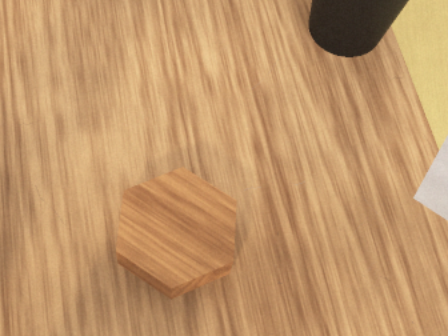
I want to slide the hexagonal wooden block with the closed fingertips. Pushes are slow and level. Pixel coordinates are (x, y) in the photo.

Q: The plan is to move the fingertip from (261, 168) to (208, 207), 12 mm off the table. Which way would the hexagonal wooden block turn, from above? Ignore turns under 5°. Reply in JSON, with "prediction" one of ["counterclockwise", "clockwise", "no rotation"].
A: {"prediction": "no rotation"}
